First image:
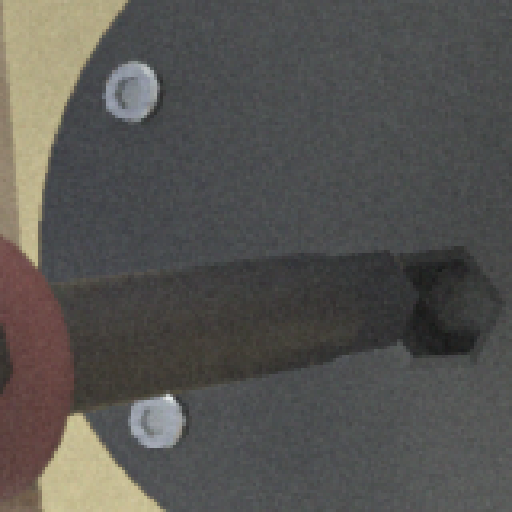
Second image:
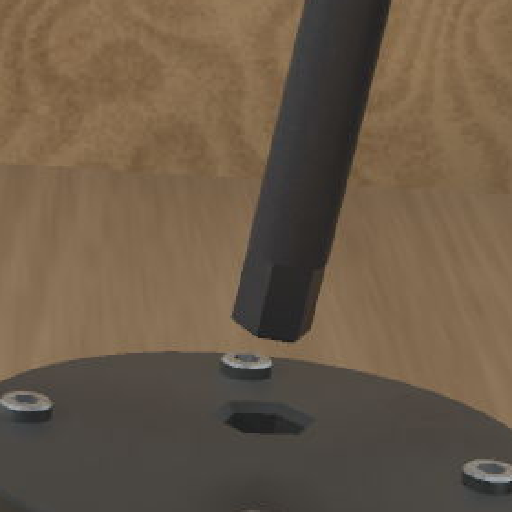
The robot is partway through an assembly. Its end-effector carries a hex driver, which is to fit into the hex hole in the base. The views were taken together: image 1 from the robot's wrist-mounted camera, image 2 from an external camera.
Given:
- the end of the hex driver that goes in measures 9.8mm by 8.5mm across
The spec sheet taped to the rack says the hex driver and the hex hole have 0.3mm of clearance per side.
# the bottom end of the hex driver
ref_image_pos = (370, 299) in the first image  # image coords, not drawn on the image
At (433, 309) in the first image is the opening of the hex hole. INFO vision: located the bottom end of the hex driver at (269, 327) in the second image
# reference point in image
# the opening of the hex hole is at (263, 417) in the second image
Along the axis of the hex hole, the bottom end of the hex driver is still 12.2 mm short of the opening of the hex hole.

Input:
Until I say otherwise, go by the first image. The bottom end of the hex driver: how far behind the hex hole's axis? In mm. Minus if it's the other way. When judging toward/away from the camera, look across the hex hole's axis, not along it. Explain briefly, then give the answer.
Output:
The first image: tip at (370, 299), hex hole at (433, 309)
The second image: tip at (269, 327), hex hole at (263, 417)
Let g be the gap along the axis, d the offset away from the first image's camera, and s the offset downward in the first image
s ≈ -1.2 mm
In the first image it looks 5.2 mm out along the axis: 0.32 g + 0.95 d + 0.01 s = 5.2
In the second image it looks 10.8 mm out along the axis: 0.94 g - 0.26 d + 0.21 s = 10.8
Solving: g = 12.1 mm, d = 1.4 mm
Answer: 1.4

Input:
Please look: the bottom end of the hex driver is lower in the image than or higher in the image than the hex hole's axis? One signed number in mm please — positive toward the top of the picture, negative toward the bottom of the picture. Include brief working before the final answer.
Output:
Tip at (370, 299), hex hole at (433, 309)
Gap along the axis ≈ 12.2 mm
Pushed straight in, it lands at (418, 297)
Its miss has a component of 12.7 px toward the top of the picture
Scale that way ≈ 10.47 px/mm
Offset = 12.7 / 10.47 = 1.2 mm
Answer: 1.2

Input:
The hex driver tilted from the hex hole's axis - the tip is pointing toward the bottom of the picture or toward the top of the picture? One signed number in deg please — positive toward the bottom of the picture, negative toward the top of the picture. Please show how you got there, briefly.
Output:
Tip at (370, 299)
30 mm back along its center line: (170, 331)
If it were straight, that would be at (220, 304)
The difference has a component of 25.2 px toward the bottom of the picture
At about 12.93 px/mm, that's 25.2 / 12.93 = 1.9 mm
Its back end leans asin(1.9 / 30) = 4° that way, so its tip points toward the top of the picture
Answer: -4

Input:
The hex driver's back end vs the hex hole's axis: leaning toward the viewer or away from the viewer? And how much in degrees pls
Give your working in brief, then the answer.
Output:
Tip at (370, 299)
30 mm back along its center line: (170, 331)
If it were straight, that would be at (220, 304)
The difference has a component of 53.0 px away from the viewer
At about 12.11 px/mm, that's 53.0 / 12.11 = 4.4 mm
Its back end leans asin(4.4 / 30) = 8° that way, so its tip points toward the viewer
Answer: 8 degrees away
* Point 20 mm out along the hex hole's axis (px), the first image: (352, 313)
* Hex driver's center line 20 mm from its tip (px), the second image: (306, 175)
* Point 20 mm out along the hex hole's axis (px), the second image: (275, 261)
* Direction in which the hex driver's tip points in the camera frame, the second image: [-0.16, 0.94, 0.30]
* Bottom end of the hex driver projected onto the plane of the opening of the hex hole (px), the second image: (262, 422)
